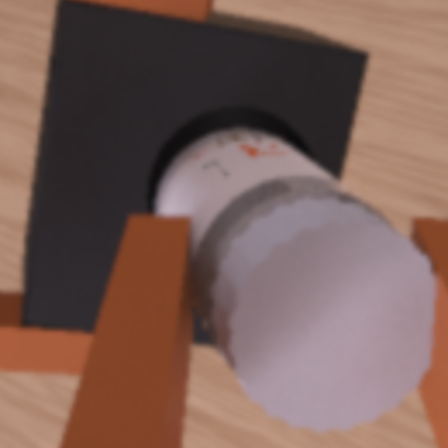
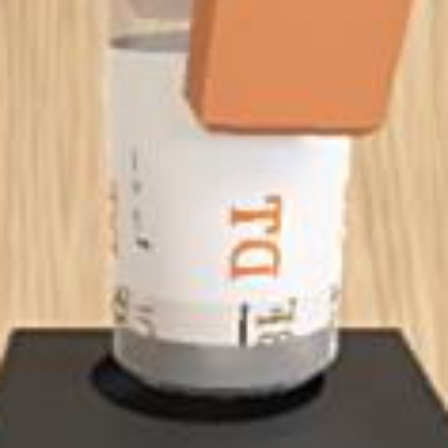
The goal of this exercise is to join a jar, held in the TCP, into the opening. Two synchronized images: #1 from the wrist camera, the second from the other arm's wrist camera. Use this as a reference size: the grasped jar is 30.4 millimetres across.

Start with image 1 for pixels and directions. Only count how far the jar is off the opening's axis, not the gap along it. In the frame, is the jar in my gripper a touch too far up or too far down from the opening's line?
down
